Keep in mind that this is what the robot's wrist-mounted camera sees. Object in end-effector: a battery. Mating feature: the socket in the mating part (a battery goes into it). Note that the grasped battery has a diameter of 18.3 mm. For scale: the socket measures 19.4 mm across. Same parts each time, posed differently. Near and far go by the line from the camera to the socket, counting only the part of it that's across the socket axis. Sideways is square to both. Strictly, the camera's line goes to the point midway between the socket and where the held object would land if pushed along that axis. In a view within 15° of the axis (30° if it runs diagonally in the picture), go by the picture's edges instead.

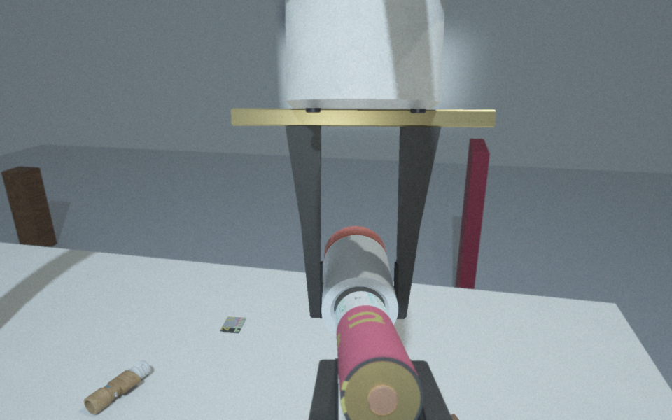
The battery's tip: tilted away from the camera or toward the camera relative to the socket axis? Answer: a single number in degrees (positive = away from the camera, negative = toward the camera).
+18
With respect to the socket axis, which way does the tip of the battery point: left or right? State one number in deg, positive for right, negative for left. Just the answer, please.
-3
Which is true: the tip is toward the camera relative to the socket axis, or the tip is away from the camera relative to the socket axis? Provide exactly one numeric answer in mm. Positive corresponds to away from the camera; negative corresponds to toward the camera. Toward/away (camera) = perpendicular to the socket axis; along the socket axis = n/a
-2.8
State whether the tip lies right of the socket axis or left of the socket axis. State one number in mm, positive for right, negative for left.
+0.2
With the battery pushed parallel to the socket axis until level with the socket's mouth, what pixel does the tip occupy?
[359, 304]

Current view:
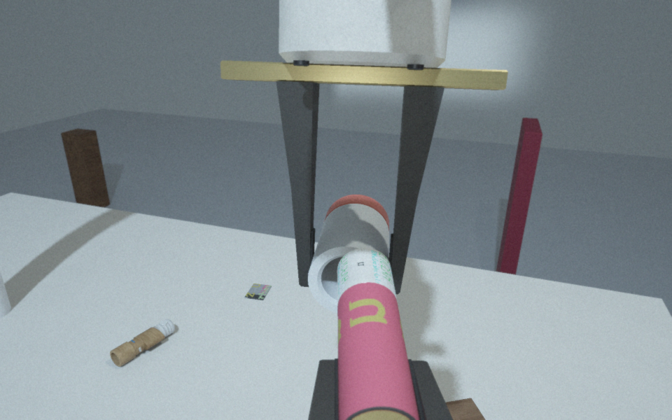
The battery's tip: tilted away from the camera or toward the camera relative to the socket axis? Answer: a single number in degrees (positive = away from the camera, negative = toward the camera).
-2
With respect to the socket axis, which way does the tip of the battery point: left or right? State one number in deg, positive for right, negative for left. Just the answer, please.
-7
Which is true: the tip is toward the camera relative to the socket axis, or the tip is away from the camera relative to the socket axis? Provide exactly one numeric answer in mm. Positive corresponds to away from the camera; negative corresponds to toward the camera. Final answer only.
-6.8
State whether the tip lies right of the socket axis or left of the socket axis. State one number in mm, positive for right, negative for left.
+5.0
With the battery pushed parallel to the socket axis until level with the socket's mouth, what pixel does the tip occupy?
[364, 267]

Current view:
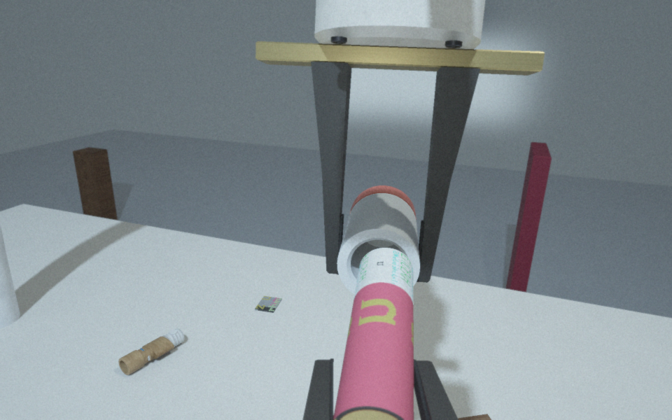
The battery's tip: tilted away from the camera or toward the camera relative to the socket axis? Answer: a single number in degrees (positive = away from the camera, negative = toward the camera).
-6
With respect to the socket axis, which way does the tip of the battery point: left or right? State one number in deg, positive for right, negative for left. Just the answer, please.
+1
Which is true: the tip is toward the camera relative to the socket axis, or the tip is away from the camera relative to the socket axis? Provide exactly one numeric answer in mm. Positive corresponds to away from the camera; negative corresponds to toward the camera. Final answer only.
-0.1
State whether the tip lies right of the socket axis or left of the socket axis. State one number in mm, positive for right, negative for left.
+2.8
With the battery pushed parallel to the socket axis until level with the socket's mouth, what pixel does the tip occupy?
[386, 267]

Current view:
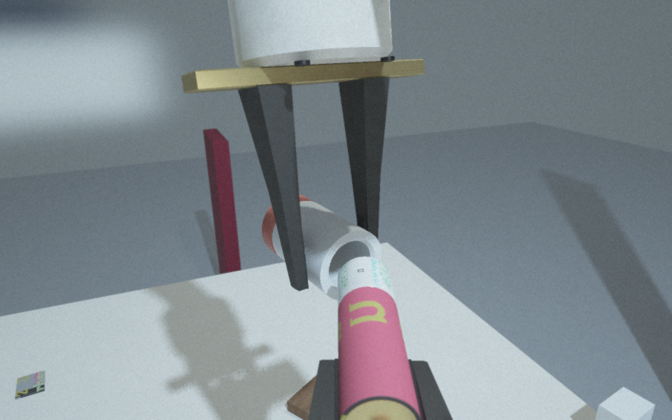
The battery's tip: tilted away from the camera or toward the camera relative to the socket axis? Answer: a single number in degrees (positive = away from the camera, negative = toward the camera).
+27
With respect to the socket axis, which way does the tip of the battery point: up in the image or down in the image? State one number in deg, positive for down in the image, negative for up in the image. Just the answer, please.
-22
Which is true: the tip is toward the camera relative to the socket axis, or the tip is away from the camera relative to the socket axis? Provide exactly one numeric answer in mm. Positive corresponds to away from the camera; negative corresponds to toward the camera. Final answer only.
-4.9
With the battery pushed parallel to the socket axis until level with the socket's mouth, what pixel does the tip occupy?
[341, 264]

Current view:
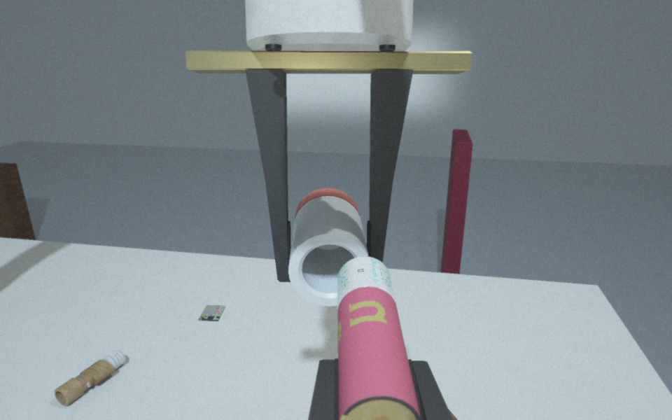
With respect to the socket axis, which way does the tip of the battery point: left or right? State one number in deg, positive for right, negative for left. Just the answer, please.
+2
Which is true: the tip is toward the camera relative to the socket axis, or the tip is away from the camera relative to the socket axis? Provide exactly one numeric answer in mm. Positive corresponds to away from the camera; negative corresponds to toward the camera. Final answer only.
+3.9
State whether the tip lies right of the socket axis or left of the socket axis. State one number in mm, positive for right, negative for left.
+11.4
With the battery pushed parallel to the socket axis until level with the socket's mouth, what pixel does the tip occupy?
[363, 277]
